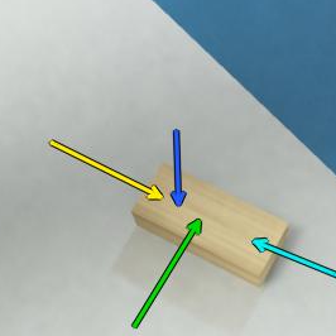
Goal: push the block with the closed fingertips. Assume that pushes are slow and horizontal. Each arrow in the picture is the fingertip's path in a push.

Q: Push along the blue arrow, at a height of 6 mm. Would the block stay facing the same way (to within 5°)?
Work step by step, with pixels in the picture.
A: The push goes from (176, 131) to (178, 203).
In the picture, it goes mostly down.
The center of mass is at (210, 224).
The push's line passes left of the center of mass.
Pushing down, left of the center of mass, turns it counterclockwise.
Answer: No
